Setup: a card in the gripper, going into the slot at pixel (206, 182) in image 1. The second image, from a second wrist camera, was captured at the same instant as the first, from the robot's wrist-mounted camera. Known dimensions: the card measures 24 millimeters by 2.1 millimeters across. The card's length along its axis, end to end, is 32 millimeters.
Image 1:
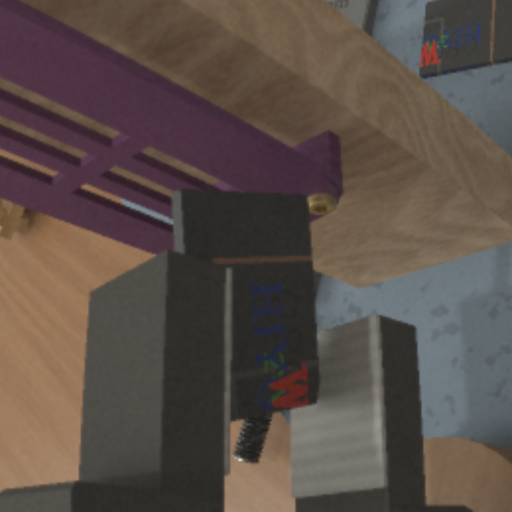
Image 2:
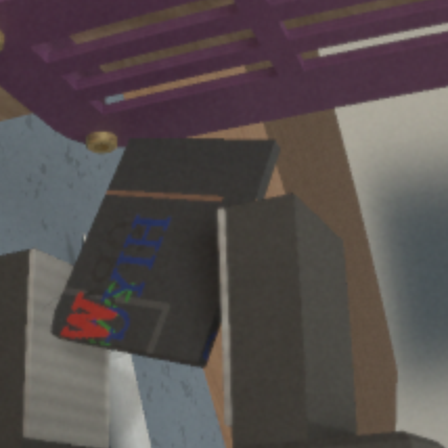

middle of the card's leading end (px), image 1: x=244, y=192
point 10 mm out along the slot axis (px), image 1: x=204, y=242
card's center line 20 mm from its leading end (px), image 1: x=252, y=332
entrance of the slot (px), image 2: x=181, y=88
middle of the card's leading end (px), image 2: x=202, y=141
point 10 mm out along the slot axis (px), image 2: x=183, y=155
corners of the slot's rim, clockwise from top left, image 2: x=88, y=101, x=269, y=60, x=278, y=75, x=102, y=114
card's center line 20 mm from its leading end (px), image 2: x=153, y=266
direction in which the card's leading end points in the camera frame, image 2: [0.35, -0.85, 0.39]
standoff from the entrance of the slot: 4.5 mm
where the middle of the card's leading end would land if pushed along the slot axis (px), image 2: x=201, y=113
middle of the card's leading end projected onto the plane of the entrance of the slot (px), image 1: x=244, y=165
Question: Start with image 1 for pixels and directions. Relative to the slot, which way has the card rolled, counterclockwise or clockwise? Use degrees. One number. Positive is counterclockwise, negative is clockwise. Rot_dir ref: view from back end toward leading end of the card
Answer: 6.1
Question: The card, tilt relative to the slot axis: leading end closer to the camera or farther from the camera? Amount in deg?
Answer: 20.4° closer
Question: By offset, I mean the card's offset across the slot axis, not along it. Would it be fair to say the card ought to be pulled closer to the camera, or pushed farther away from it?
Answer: pushed
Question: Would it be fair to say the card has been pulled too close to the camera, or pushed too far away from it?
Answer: pulled
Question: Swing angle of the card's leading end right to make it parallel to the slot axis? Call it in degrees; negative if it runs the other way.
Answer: 4.3
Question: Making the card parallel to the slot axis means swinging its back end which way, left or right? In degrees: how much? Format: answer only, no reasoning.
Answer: 4.3° left
